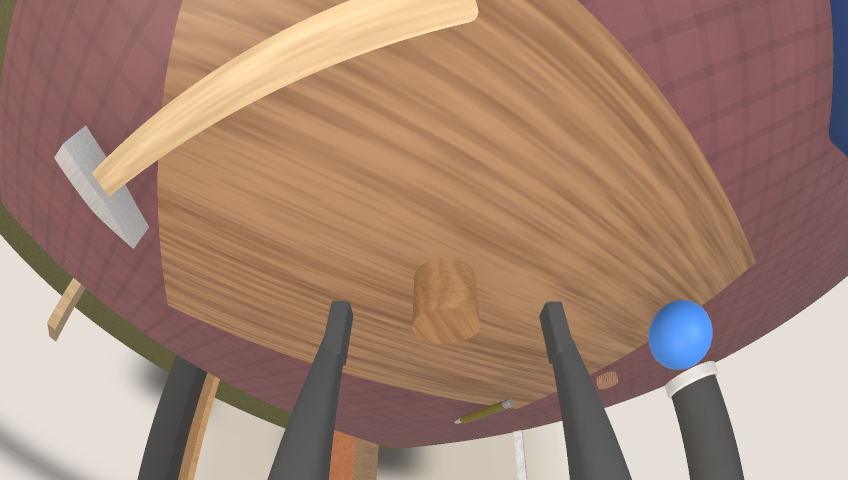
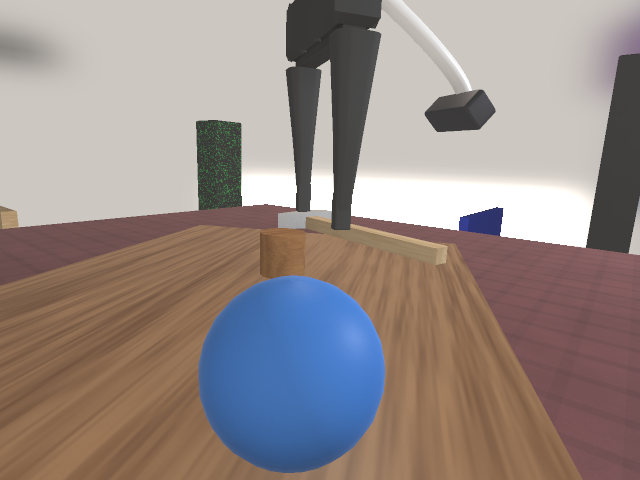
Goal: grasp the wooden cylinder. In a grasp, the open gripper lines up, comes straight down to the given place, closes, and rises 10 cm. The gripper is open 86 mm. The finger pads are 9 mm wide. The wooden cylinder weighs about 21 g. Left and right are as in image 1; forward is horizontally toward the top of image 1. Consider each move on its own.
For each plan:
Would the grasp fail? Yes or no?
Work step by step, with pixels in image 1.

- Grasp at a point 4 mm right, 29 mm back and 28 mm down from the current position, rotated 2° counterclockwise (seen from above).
Open fingertips: [374, 298] and [525, 295]
Their height above the table: 16 mm
Way in: clear.
The fingers overlap it by 18 mm from their tips.
Width at the pads: 36 mm
Once gripped, the pads press on it head-on.
Weight: about 21 g
Center of mass: [445, 301], 2 mm horizontally from the middle of where it's gripped
The pads can hold that.
Answer: No

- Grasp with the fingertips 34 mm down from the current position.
Open fingertips: [362, 254] and [527, 255]
Their height above the table: 10 mm
Way in: clear.
Between the pads: nothing. They close 8 mm to the side of it.
Answer: Yes

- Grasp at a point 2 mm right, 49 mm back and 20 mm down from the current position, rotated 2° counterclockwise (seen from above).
Open fingertips: [373, 329] and [516, 326]
Their height above the table: 24 mm
Way in: clear.
The fingers overlap it by 10 mm from their tips.
They meet a corner or a slope.
That's too steep for friction to hold.
Answer: Yes
